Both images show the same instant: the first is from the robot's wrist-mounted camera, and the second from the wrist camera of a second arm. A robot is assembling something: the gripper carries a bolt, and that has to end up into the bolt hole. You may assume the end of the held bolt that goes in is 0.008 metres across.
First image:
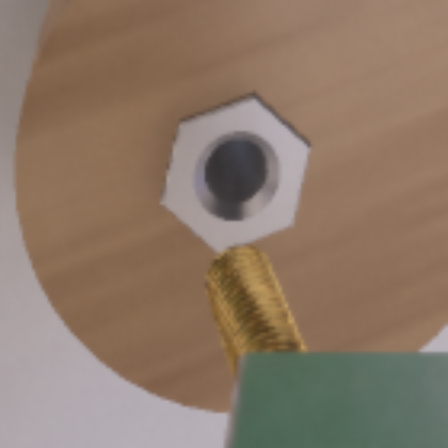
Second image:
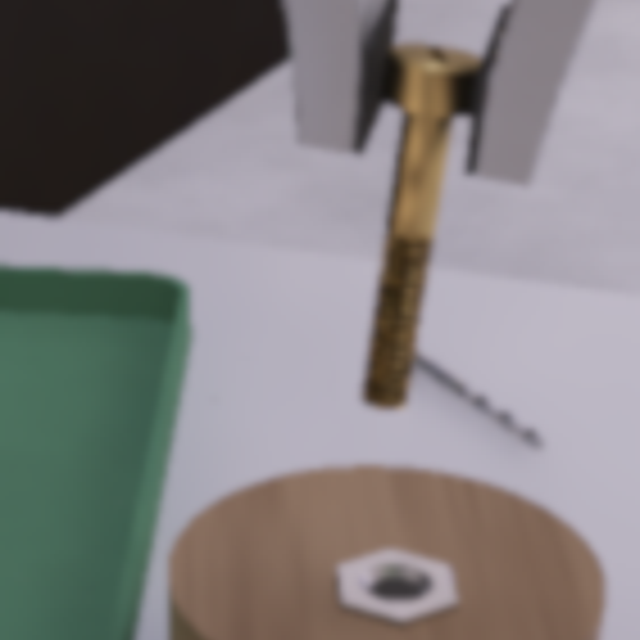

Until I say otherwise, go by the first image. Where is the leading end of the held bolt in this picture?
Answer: (237, 275)
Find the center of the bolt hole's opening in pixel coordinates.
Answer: (237, 176)
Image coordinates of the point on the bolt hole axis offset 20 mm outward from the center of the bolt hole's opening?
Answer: (249, 243)
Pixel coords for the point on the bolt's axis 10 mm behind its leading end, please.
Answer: (256, 327)
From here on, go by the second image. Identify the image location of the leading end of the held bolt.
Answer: (383, 402)
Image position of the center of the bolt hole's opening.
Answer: (396, 582)
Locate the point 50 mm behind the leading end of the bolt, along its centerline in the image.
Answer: (433, 82)
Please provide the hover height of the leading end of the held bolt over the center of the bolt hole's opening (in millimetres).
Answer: 35.1 mm
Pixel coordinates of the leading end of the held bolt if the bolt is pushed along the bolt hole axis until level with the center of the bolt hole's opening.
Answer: (371, 587)
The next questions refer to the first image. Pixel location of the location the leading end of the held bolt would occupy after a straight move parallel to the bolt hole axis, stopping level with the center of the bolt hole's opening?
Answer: (217, 151)
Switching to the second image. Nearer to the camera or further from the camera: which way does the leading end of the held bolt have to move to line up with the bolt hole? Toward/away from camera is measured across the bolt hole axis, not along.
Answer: further
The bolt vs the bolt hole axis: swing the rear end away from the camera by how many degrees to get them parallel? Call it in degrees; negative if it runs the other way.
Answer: -7
